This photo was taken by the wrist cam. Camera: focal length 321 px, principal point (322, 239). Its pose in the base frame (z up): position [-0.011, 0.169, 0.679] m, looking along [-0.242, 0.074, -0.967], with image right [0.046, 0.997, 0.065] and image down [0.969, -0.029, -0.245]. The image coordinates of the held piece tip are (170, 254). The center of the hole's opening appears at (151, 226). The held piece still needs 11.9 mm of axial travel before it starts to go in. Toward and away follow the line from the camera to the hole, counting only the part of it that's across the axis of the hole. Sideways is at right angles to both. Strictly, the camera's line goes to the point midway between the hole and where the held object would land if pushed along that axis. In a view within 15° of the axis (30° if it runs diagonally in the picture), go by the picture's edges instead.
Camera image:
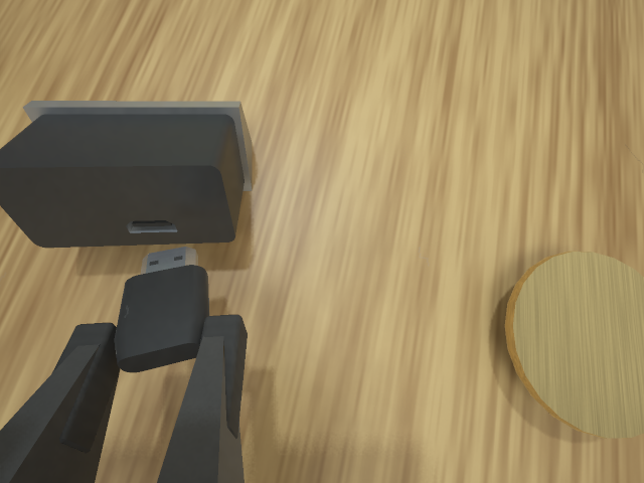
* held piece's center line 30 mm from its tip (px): (162, 353)
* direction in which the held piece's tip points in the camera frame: [-0.27, -0.69, 0.68]
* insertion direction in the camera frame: [-0.07, -0.71, 0.70]
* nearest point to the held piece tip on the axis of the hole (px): (138, 255)
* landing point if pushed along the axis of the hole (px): (180, 225)
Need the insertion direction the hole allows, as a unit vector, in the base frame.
[-0.86, 0.00, -0.50]
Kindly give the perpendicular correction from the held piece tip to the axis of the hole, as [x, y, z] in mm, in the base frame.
[0.1, -8.6, -0.1]
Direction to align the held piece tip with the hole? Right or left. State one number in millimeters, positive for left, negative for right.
7.4
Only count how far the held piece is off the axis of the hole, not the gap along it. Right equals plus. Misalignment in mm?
7.4 mm
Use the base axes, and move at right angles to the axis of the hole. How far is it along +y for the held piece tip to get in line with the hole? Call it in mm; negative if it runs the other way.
-8.6
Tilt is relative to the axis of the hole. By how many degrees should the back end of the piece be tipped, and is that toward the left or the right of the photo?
9°, toward the left.
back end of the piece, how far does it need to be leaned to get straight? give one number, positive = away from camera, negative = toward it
+6°
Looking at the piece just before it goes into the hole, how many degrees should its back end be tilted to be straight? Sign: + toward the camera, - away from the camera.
-6°
